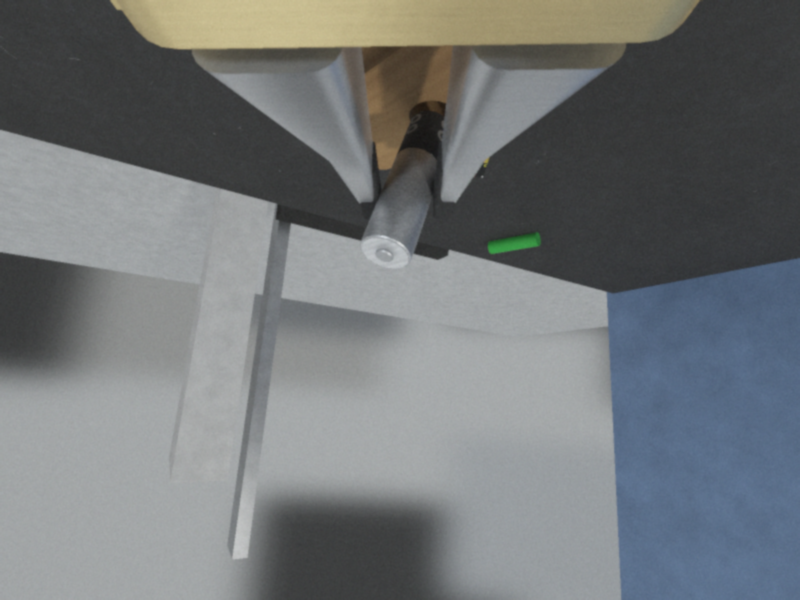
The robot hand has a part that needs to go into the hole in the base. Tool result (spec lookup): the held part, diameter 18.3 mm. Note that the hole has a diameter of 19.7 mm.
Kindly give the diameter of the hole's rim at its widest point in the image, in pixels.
47
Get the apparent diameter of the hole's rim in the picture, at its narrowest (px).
31
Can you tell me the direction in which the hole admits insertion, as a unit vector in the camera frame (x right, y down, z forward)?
[0.06, -0.97, 0.22]
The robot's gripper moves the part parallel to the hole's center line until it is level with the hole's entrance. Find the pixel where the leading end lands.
x=431, y=117
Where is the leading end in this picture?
x=431, y=129
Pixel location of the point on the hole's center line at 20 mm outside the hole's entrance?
x=430, y=160
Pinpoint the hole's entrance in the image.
x=432, y=116
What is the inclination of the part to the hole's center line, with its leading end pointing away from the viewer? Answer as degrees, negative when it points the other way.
16
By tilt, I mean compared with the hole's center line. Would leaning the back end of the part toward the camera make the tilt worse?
Yes
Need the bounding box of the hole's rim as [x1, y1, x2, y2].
[408, 100, 456, 131]
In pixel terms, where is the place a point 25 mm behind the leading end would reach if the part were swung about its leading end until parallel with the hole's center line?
x=428, y=184
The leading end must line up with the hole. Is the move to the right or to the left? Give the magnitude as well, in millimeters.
0 mm
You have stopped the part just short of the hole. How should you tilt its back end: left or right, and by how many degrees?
Right, 12°
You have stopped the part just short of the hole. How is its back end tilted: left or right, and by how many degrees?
Left, 12°
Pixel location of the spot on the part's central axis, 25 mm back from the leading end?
x=415, y=172
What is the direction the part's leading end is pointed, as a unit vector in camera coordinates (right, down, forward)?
[0.28, -0.84, 0.46]
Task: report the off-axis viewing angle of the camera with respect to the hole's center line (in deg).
53
